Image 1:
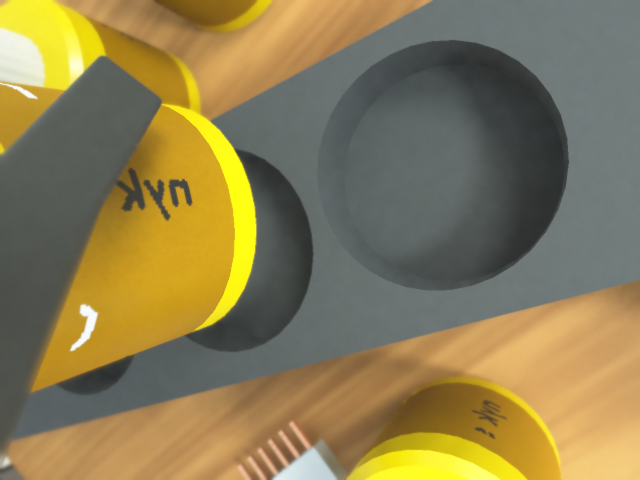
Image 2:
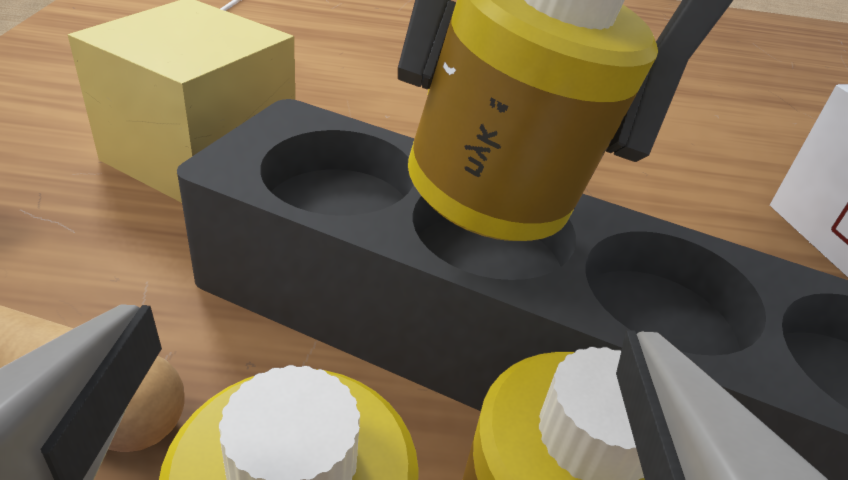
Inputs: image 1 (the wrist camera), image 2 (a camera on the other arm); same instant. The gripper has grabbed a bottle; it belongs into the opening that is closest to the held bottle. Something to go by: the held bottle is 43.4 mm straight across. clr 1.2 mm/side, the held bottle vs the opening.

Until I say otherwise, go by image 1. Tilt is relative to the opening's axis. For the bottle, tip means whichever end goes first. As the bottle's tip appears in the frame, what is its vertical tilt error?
Tip tilted up
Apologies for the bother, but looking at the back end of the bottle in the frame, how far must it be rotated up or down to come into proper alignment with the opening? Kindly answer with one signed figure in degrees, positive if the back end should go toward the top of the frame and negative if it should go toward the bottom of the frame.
+4°
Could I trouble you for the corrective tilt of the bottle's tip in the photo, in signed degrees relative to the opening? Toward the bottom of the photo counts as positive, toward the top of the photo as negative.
+4°
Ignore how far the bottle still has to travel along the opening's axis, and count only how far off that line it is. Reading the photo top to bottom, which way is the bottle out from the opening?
Toward the top
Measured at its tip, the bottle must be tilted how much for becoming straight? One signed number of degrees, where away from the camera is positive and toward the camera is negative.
+8°
